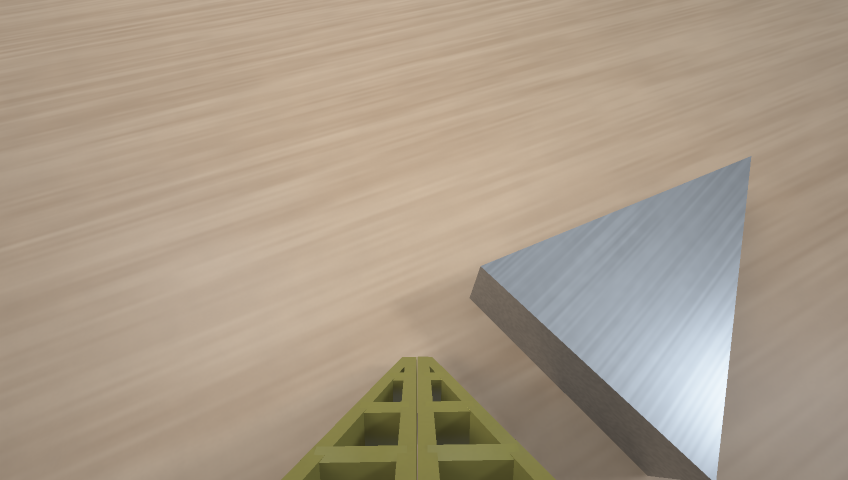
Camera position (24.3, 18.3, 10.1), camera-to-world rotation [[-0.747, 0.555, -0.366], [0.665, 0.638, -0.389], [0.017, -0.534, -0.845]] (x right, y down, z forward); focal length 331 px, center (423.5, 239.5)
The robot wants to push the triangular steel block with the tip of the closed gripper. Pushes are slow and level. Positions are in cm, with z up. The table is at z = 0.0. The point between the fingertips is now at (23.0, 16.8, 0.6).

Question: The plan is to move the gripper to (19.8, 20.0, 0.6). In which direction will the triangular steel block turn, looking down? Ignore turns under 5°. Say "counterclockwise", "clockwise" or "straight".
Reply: counterclockwise

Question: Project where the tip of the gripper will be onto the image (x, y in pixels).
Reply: (582, 371)

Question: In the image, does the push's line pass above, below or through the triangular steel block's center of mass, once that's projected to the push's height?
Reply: Below it

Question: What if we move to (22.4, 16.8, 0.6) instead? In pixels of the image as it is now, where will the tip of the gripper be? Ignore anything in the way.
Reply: (434, 348)
